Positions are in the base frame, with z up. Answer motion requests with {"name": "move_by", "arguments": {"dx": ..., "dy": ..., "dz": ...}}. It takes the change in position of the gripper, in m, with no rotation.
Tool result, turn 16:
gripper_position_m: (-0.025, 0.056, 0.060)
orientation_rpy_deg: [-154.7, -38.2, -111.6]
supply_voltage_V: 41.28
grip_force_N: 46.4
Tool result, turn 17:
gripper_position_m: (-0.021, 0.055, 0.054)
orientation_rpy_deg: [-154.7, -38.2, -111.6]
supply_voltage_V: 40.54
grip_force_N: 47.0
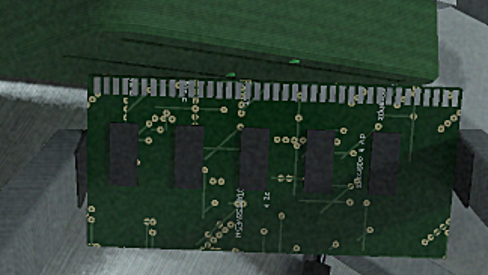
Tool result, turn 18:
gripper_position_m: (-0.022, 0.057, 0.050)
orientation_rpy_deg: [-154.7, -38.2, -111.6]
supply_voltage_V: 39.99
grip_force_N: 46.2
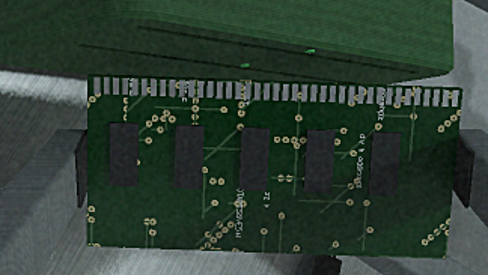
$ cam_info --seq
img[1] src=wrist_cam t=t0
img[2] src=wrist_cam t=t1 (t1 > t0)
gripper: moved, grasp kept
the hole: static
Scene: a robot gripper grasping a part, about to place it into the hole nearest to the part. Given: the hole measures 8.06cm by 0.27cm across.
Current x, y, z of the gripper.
(-0.022, 0.057, 0.050)
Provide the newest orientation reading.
[-154.7, -38.2, -111.6]
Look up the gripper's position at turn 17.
(-0.021, 0.055, 0.054)
